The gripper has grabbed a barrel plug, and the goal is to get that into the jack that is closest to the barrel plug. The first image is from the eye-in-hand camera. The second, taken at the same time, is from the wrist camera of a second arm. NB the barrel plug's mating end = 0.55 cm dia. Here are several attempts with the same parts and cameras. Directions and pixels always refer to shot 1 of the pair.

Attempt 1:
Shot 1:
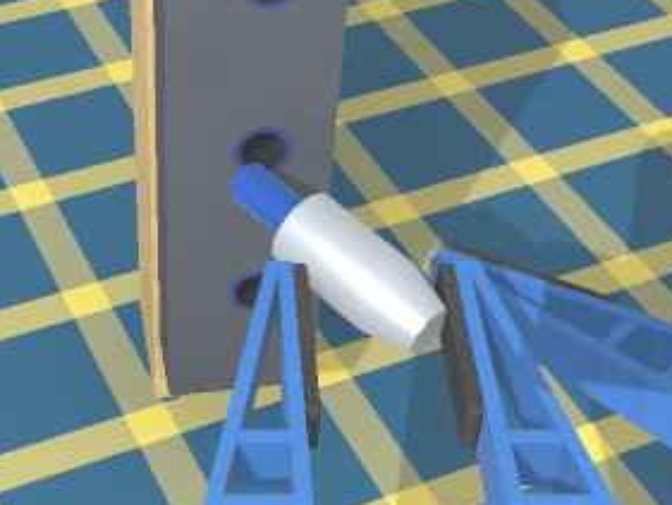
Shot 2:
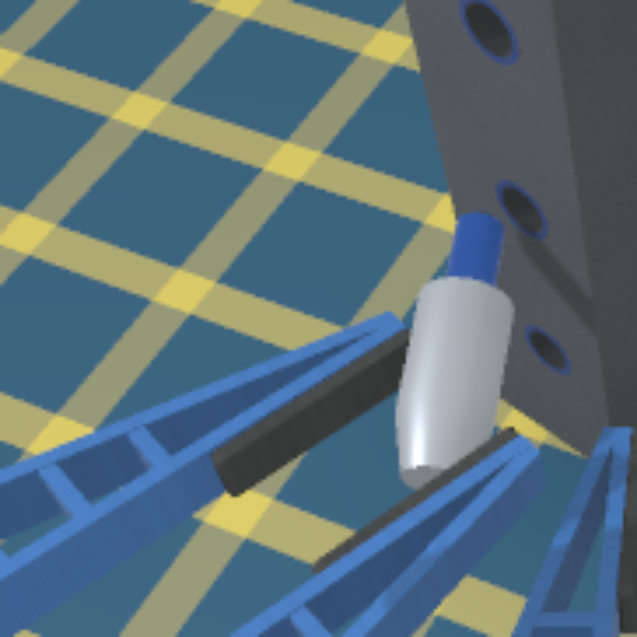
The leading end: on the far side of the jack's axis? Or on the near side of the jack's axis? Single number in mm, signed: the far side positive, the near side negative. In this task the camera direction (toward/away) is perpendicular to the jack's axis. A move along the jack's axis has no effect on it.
1

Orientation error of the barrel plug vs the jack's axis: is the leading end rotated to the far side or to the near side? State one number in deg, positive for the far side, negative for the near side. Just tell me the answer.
-17

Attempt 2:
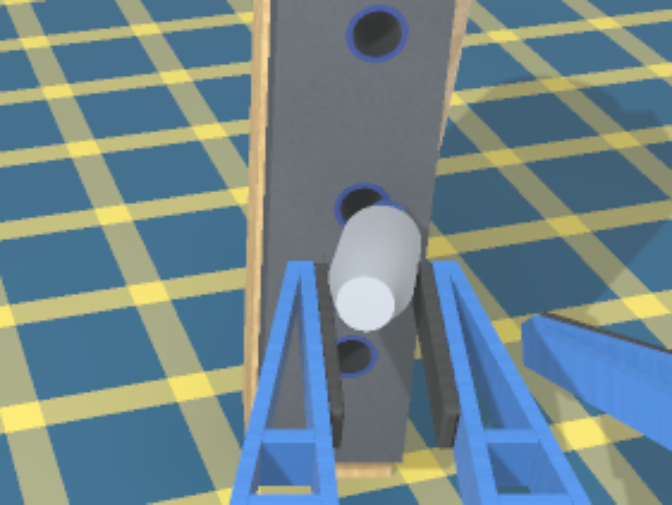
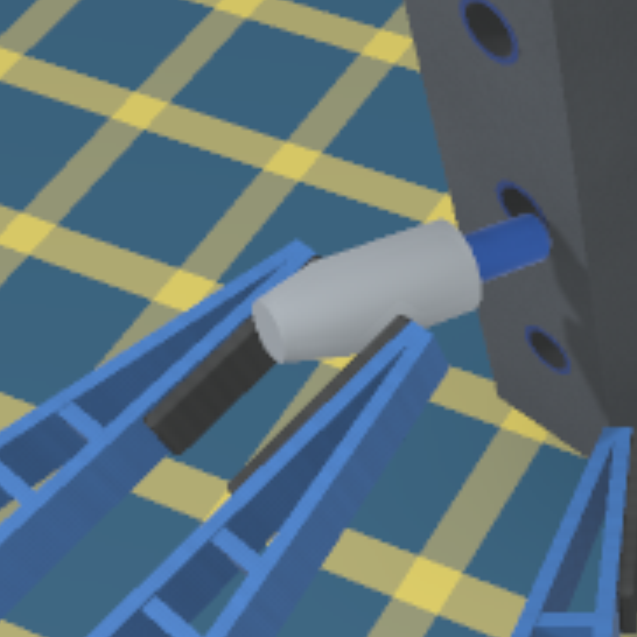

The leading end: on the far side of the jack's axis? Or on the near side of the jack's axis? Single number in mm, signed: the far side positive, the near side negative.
2

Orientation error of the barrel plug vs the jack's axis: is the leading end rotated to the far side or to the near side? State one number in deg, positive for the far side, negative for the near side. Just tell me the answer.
16
